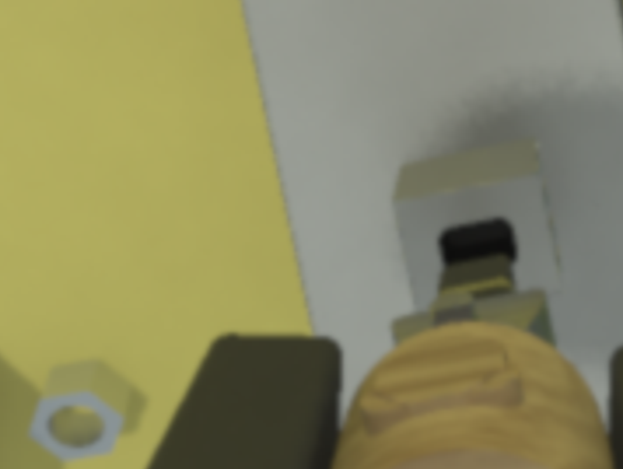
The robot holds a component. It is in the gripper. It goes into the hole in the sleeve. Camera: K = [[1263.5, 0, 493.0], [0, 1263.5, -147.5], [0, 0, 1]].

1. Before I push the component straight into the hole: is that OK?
Yes. It's lined up and straight, so guide it straight in.
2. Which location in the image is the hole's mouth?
(478, 247)
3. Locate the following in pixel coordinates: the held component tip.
(478, 282)
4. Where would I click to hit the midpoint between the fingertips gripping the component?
(473, 439)
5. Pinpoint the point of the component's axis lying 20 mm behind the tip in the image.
(476, 351)
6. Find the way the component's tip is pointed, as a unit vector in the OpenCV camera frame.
[0.00, -0.04, 1.00]
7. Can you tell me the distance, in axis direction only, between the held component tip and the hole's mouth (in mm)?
13.8
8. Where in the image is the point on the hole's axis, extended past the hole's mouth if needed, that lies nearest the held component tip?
(477, 286)
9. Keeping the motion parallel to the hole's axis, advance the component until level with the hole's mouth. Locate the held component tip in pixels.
(479, 244)
